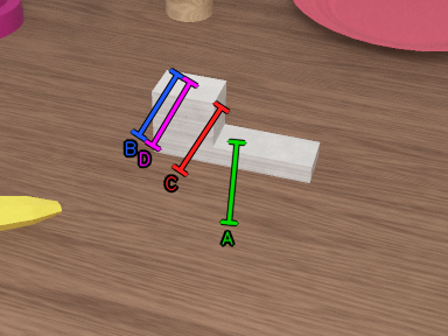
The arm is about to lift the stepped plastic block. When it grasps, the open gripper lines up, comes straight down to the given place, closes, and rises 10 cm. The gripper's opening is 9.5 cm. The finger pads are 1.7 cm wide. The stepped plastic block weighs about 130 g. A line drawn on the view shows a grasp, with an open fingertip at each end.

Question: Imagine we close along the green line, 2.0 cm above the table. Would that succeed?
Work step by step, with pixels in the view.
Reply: Open fingertips: (229, 222) and (236, 142)
Way in: clear.
Between the pads: nothing. They close 0.4 cm short of it.
Answer: No
